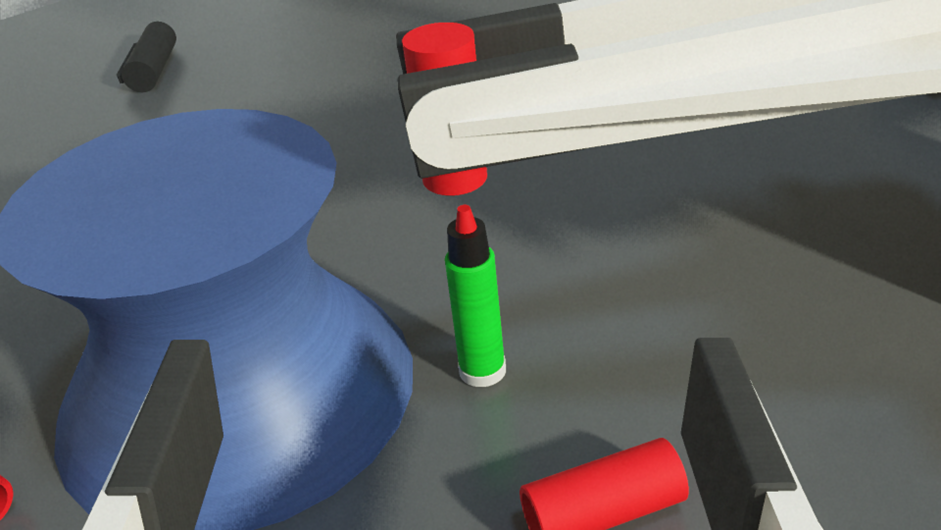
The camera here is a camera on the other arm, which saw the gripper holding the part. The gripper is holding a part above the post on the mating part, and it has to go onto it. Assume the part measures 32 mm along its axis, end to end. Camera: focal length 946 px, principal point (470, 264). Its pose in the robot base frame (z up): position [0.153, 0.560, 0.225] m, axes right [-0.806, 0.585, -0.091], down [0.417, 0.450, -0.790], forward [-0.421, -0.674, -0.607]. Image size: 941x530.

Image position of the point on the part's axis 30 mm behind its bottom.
(438, 44)
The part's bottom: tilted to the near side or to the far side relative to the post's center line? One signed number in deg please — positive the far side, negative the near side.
0.0
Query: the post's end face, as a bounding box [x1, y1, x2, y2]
[457, 204, 470, 212]
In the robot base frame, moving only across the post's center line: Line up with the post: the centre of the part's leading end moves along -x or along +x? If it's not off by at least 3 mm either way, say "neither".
neither
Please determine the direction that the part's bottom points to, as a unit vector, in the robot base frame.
[0.00, 0.00, -1.00]
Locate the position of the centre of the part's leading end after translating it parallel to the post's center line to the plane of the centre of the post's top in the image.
(459, 213)
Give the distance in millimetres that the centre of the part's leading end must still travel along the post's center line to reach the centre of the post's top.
9 mm
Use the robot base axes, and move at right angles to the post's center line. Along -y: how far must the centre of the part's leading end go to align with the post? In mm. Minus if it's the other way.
1
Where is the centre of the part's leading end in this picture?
(454, 178)
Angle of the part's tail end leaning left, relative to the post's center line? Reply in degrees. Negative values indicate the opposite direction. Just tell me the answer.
0.0
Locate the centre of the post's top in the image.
(463, 208)
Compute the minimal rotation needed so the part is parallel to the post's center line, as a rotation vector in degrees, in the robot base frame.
[0, 0, 0]
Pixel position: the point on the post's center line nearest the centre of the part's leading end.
(459, 173)
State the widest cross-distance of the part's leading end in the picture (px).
64 px
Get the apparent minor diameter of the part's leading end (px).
34 px
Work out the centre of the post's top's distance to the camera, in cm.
20.5 cm
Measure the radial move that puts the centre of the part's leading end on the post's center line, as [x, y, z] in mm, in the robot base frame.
[-1.9, -1.0, 0.0]
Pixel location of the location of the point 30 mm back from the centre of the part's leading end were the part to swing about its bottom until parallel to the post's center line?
(438, 44)
